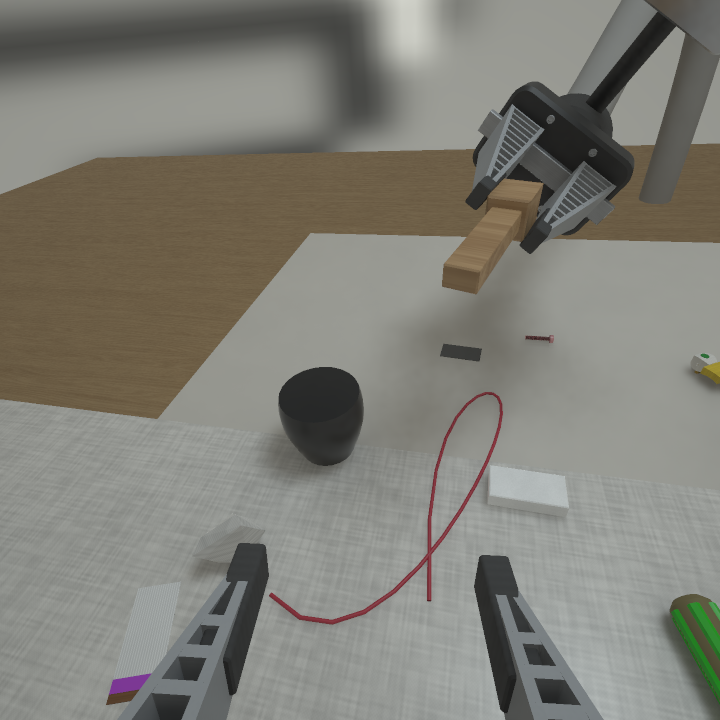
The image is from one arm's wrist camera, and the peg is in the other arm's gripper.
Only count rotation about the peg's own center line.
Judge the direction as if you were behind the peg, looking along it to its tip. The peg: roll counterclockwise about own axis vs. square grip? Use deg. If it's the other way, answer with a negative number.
-30
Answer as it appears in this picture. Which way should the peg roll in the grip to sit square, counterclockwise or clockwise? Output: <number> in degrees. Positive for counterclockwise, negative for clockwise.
-30
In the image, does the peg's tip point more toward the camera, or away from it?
Toward
